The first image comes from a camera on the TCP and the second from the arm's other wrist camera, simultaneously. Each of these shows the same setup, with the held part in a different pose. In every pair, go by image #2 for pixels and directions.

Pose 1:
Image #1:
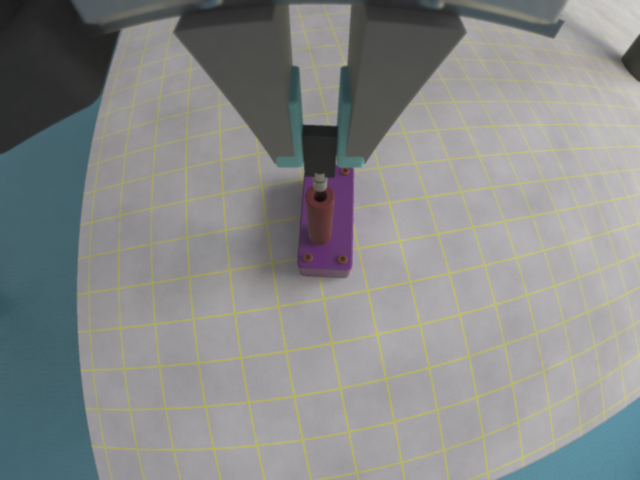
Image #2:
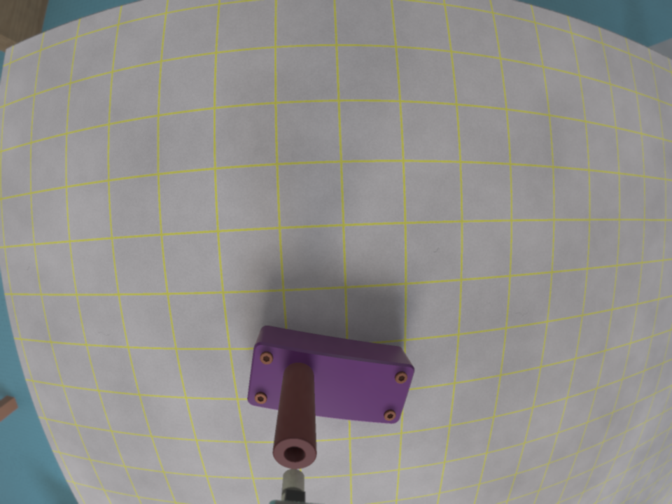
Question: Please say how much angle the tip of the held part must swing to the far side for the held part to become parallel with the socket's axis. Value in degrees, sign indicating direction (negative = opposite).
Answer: 0
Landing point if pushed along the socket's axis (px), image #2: (294, 454)
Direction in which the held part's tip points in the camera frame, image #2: [-0.07, -0.13, 0.99]

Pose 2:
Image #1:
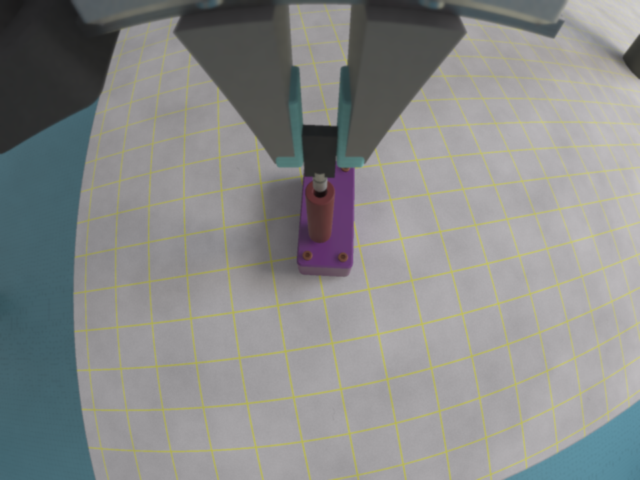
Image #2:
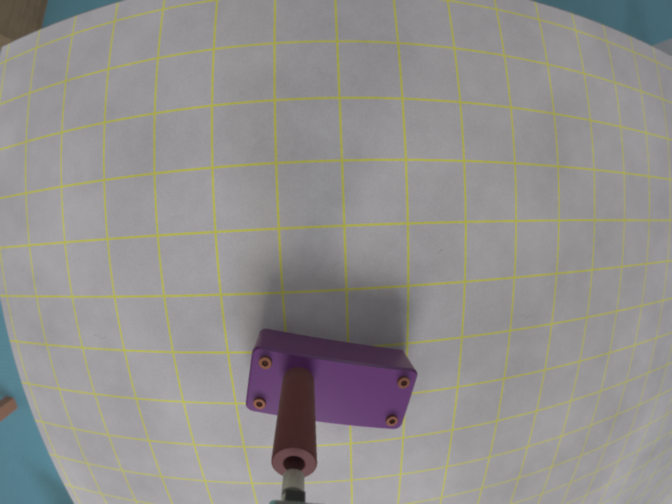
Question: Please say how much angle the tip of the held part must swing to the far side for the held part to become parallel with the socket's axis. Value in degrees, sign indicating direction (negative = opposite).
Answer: 0
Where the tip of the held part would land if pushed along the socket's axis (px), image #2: (294, 463)
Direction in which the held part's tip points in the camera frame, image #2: [-0.07, -0.13, 0.99]
